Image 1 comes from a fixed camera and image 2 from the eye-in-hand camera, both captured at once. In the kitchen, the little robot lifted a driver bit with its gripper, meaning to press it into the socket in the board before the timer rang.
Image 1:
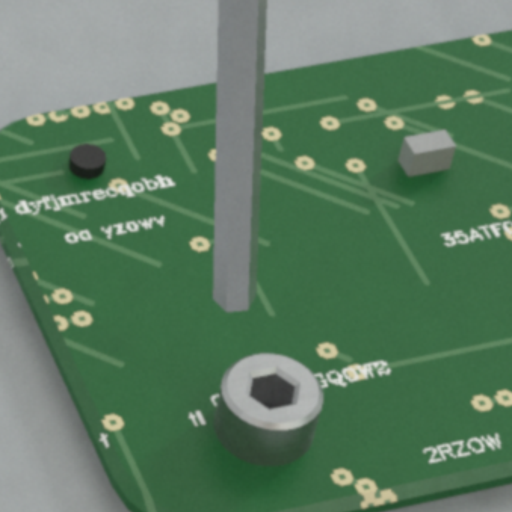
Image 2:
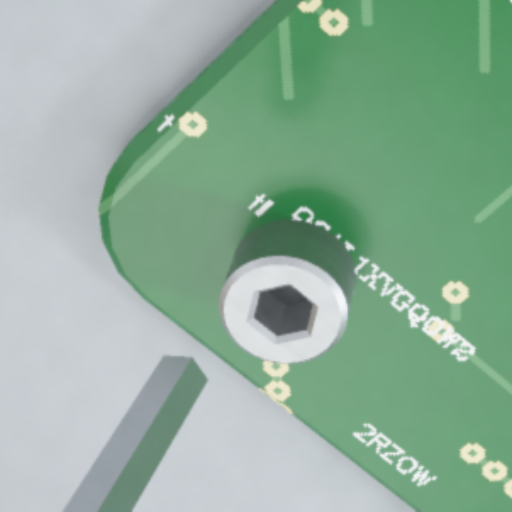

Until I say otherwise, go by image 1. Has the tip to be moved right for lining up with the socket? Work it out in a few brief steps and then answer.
Tip at (234, 298), socket at (273, 388)
Gap along the axis ≈ 12.0 mm
Pushed straight in, it lands at (213, 400)
Its miss has a component of 55.8 px left
Scale that way ≈ 12.42 px/mm
Offset = 55.8 / 12.42 = 4.5 mm
Final answer: Yes
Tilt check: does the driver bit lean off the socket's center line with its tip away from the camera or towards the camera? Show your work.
If it were straight, the driver bit would be seen about 44° from end-on
It's seen about 41° from end-on
Its tail end leans 44 - 41 = 3° towards the camera, so its tip points away from the camera
Final answer: Away
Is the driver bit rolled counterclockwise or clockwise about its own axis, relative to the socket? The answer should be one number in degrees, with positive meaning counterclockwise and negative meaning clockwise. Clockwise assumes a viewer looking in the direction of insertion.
-14
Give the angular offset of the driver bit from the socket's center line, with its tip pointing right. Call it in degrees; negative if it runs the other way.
7
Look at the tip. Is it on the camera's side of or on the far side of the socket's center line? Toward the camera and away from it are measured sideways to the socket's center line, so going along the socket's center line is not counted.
Camera's side
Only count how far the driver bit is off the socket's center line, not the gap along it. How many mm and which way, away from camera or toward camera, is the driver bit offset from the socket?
2.7 mm toward the camera.
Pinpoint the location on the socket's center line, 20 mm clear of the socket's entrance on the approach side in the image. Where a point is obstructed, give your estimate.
(314, 214)
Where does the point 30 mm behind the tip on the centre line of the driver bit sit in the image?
(242, 11)
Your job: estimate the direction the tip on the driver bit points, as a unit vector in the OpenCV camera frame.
[0.10, 0.63, 0.77]
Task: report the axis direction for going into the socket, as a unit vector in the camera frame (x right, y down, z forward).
[-0.03, 0.67, 0.75]
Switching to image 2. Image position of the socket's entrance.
(282, 314)
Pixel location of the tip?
(180, 376)
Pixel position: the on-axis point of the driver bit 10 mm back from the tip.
(120, 474)
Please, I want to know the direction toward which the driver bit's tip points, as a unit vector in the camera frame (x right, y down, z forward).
[0.09, -0.36, 0.93]
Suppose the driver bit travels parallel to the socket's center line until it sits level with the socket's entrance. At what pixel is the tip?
(220, 264)
